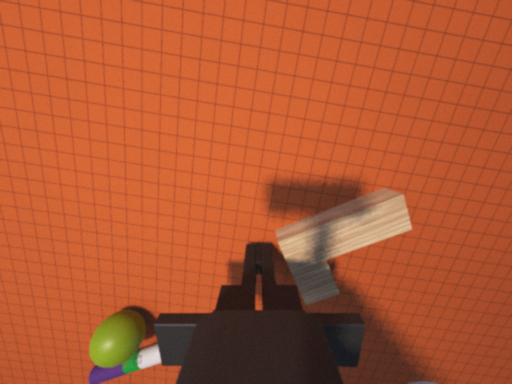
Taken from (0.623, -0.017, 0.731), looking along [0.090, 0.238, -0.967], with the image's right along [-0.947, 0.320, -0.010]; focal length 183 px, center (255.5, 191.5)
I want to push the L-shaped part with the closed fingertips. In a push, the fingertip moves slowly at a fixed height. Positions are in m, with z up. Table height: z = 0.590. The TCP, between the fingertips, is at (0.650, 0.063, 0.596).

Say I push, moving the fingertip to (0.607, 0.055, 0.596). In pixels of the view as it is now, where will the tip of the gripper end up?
(305, 224)

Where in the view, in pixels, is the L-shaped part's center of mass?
(330, 242)

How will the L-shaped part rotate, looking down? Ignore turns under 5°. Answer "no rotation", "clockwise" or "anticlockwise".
clockwise

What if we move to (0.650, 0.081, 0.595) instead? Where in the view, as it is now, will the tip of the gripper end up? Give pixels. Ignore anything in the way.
(265, 265)
